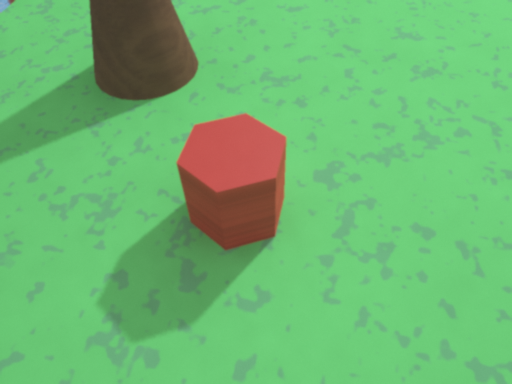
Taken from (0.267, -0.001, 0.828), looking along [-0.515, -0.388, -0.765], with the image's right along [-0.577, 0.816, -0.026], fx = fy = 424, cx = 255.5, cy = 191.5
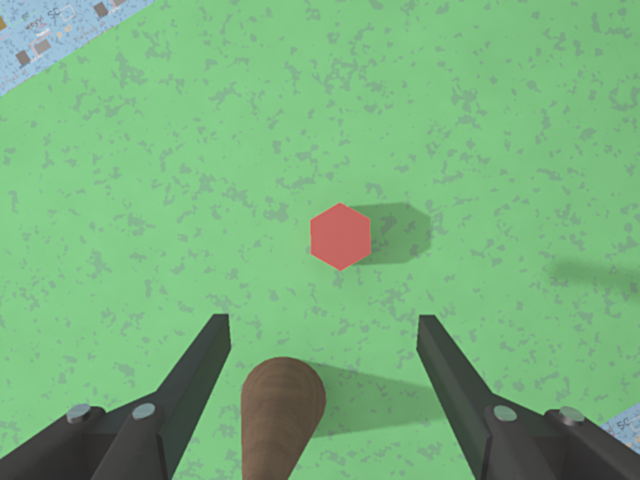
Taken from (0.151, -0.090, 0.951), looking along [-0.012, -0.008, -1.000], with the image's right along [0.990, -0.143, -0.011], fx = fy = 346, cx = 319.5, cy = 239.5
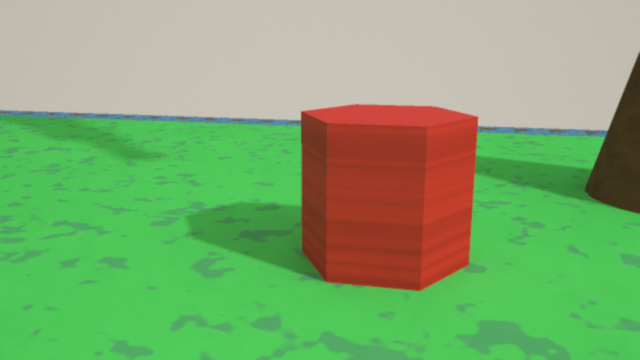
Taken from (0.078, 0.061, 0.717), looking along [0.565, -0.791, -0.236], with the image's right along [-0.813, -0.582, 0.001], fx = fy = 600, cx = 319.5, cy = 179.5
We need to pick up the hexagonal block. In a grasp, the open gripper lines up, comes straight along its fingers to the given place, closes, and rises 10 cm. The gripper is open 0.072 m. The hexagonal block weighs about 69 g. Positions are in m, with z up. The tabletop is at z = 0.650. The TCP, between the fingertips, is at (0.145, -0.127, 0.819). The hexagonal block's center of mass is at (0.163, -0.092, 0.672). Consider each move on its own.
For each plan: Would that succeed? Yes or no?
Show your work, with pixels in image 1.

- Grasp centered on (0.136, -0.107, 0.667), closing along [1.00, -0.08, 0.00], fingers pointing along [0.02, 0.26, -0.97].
Open fingertips: (197, 185) and (283, 112)
Their height above the table: 0.017 m
Way in: a finger hits the hexagonal block at (185, 144).
Answer: No

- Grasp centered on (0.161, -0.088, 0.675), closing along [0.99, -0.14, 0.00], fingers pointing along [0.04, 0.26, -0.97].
Open fingertips: (188, 224) and (293, 141)
Their height above the table: 0.025 m
Way in: clear.
The fingers overlap it by 0.022 m from their tips.
Width at the pads: 0.044 m
Once gripped, the pads press on it head-on.
Weight: about 69 g
Center of mass: (235, 182)
The pads can hold that.
Answer: Yes

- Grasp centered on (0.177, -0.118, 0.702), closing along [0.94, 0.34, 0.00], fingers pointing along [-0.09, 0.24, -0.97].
Open fingertips: (128, 191) and (194, 83)
Their height above the table: 0.052 m
Way in: clear.
Between the pads: nothing. They close 0.010 m short of it.
Answer: No

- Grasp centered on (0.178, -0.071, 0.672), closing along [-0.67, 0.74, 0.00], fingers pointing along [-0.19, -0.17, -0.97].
Open fingertips: (172, 232) and (330, 214)
Their height above the table: 0.022 m
Way in: clear.
The fingers overlap it by 0.022 m from their tips.
They meet a corner or a slope.
That's too steep for friction to hold.
Answer: No

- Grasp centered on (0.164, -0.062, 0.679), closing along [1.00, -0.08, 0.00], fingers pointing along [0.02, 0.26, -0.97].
Open fingertips: (234, 256) and (331, 157)
Their height above the table: 0.029 m
Way in: clear.
The fingers overlap it by 0.018 m from their tips.
They meet a corner or a slope.
That's too steep for friction to hold.
Answer: No

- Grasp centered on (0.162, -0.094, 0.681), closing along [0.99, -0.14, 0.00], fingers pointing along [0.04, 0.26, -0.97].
Open fingertips: (173, 211) and (281, 129)
Their height above the table: 0.031 m
Way in: clear.
The fingers overlap it by 0.016 m from their tips.
Width at the pads: 0.044 m
Once gripped, the pads press on it head-on.
Weight: about 69 g
Center of mass: (235, 182)
The pads can hold that.
Answer: Yes

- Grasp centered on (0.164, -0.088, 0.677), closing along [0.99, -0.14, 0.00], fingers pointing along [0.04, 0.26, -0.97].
Open fingertips: (182, 225) and (289, 141)
Their height above the table: 0.027 m
Way in: clear.
The fingers overlap it by 0.020 m from their tips.
Width at the pads: 0.044 m
Once gripped, the pads press on it head-on.
Weight: about 69 g
Center of mass: (235, 182)
The pads can hold that.
Answer: Yes

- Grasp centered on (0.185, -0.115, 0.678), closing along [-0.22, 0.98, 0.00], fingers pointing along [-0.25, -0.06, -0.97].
Open fingertips: (106, 162) and (238, 204)
Their height above the table: 0.028 m
Way in: a finger hits the hexagonal block at (231, 189).
Answer: No
